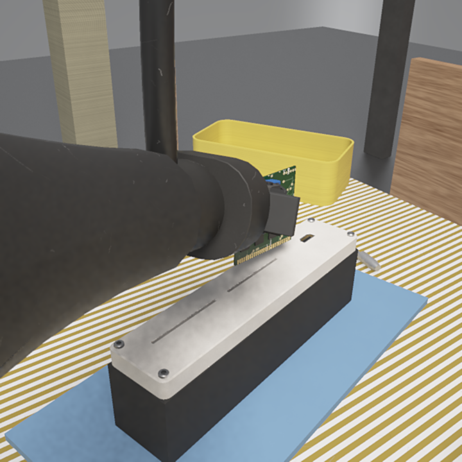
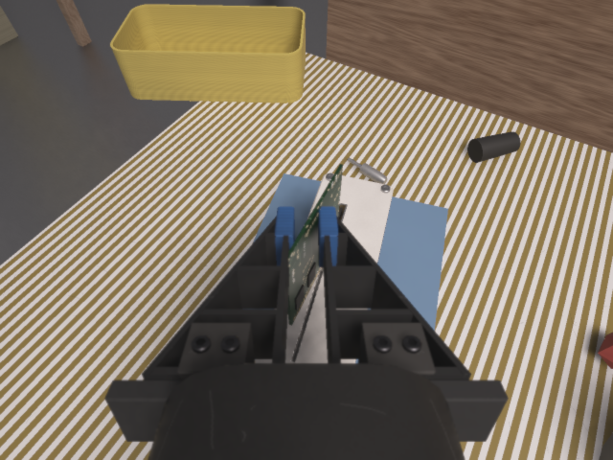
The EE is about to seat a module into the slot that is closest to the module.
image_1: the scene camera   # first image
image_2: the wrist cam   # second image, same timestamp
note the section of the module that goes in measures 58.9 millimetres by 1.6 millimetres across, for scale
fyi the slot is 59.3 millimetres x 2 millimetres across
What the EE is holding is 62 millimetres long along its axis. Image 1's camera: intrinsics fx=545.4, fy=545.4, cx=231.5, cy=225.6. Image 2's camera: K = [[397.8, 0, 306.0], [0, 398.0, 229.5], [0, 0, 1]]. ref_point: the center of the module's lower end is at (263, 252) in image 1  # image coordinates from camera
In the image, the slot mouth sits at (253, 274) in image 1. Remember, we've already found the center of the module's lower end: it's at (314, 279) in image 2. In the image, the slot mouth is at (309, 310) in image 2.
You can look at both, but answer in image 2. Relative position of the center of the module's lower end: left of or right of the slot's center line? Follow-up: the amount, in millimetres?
right, 3 mm
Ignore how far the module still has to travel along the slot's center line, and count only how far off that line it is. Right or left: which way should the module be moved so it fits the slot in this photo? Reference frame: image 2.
left
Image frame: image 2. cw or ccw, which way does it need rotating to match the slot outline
ccw
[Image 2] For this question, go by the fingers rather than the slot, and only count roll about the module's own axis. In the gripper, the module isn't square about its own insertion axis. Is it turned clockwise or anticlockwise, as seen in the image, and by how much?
clockwise, 25°
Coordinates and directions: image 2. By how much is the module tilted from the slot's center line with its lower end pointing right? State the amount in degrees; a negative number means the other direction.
0
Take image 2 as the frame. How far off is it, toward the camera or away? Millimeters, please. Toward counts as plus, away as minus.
-13 mm
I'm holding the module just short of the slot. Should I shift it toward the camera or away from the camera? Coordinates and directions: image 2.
I should shift it toward the camera.
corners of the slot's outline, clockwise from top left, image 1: (227, 290), (275, 258), (277, 259), (229, 291)
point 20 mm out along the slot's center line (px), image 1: (254, 250)
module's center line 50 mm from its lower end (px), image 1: (266, 191)
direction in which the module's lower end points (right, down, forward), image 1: [-0.01, 0.88, 0.47]
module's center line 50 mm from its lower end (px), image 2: (315, 225)
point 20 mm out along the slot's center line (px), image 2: (309, 294)
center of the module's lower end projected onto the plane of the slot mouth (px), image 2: (313, 290)
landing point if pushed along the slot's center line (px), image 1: (262, 266)
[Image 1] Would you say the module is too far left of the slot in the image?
No
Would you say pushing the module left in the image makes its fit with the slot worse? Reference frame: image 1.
No
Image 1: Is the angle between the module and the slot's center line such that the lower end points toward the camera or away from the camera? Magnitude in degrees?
0°
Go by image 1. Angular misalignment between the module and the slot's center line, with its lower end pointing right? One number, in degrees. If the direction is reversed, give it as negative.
0
